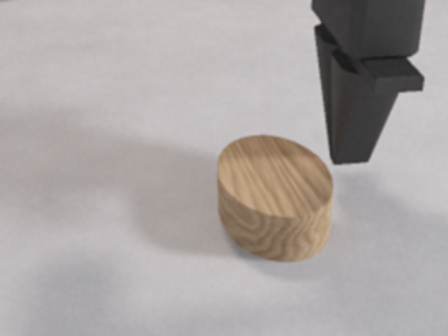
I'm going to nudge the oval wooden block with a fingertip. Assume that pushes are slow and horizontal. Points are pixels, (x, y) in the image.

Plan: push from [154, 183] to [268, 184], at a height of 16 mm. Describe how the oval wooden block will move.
It slides along with almost no turn.
